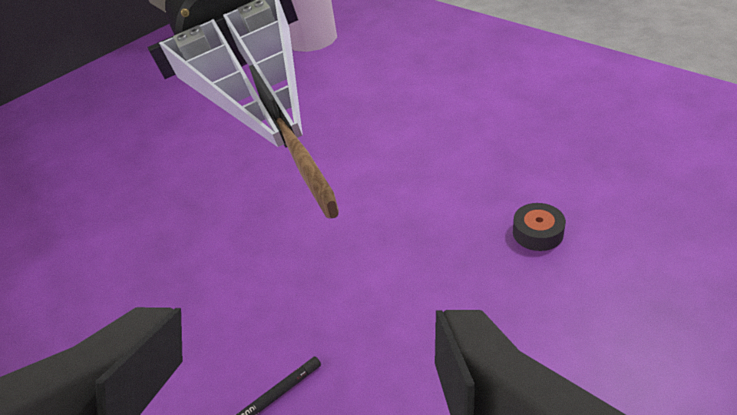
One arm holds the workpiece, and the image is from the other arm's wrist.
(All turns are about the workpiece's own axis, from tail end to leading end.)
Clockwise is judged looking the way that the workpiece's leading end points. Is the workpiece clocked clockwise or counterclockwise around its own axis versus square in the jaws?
counterclockwise
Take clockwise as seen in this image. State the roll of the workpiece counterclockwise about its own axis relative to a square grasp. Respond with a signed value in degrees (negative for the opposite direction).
-4
